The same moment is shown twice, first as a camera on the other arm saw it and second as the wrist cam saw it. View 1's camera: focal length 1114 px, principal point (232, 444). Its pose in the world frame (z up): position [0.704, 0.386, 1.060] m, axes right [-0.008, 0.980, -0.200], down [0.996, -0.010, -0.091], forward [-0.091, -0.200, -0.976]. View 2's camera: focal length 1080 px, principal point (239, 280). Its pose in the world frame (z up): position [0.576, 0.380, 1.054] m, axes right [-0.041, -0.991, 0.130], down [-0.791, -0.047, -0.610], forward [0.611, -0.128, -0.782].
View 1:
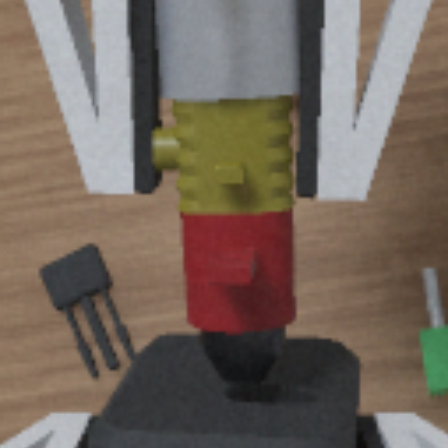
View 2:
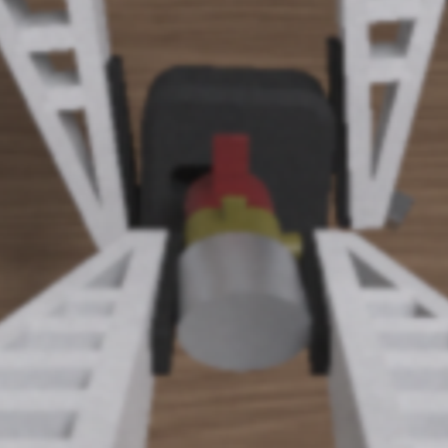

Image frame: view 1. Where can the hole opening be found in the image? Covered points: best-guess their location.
(272, 393)

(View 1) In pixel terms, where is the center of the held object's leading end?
(244, 379)

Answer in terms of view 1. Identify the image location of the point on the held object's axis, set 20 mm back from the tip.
(236, 203)

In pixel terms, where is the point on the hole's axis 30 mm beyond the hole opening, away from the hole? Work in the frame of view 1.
(275, 122)

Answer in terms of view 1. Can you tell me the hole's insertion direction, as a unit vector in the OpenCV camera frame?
[0.00, 0.91, 0.41]

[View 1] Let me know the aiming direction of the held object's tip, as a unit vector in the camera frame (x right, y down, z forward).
[0.05, 0.92, 0.40]

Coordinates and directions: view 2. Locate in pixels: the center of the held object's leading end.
(225, 186)

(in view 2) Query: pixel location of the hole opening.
(203, 183)

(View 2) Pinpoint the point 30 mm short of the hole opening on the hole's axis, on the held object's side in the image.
(199, 258)

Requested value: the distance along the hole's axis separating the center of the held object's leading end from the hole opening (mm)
1.6

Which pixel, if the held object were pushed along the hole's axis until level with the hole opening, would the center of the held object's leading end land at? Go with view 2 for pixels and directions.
(225, 183)

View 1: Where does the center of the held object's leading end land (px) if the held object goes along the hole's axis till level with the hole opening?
(244, 392)

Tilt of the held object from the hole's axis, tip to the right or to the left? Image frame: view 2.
left

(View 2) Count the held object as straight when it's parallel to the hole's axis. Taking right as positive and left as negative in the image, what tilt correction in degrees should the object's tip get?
2°

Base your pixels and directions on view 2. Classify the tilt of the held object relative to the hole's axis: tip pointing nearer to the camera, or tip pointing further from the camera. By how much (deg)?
0°

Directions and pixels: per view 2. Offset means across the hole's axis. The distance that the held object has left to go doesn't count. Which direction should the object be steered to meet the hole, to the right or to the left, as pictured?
It should be steered to the left.

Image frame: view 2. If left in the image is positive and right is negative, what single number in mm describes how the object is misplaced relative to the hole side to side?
-3.3 mm
